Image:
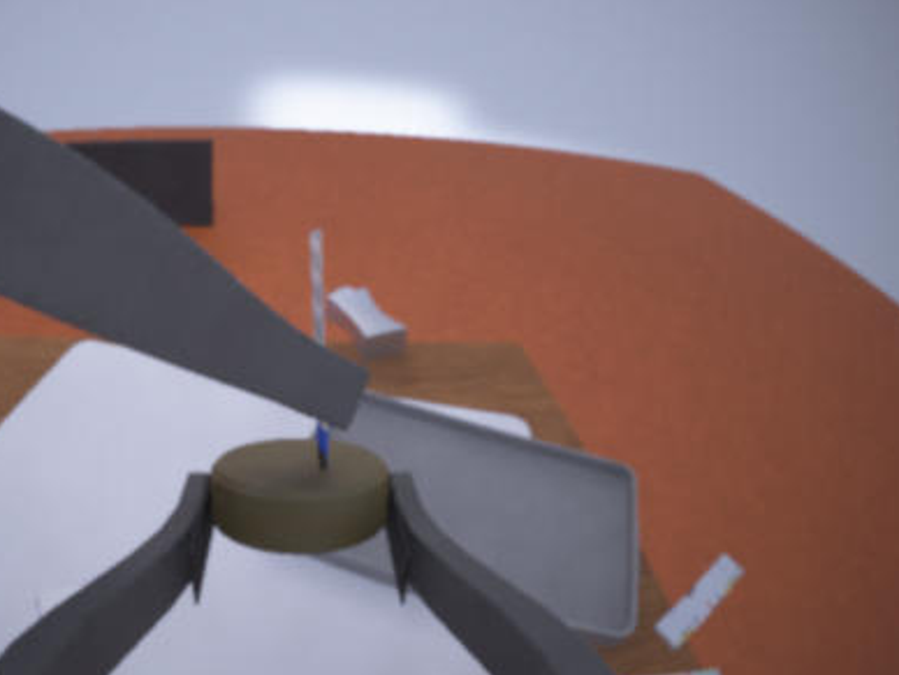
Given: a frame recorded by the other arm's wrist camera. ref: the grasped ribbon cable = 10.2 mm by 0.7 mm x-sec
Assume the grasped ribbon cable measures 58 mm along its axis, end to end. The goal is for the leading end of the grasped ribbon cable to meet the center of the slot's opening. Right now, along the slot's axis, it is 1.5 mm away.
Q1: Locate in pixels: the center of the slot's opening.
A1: x=323, y=462
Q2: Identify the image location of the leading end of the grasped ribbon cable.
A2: x=322, y=463
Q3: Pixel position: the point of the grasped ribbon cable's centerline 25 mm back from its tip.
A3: x=319, y=367
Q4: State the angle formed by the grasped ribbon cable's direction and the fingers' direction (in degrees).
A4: 61
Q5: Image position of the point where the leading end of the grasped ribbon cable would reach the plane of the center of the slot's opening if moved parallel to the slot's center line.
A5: x=322, y=468
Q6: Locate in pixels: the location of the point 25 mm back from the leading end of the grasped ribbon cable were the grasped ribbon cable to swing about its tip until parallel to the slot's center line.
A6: x=323, y=367
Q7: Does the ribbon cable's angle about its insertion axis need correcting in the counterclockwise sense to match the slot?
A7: No.
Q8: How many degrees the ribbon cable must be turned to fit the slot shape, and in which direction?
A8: 10° clockwise
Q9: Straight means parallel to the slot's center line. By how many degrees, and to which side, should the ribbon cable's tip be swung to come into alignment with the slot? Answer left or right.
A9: 2 degrees, left
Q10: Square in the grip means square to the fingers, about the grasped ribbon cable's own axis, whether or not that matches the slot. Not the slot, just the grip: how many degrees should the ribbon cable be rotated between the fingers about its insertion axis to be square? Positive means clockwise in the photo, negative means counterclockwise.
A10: -23°
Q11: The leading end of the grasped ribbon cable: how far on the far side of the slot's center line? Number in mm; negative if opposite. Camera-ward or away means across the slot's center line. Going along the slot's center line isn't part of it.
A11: -5.1
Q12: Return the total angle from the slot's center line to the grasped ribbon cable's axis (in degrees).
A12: 2
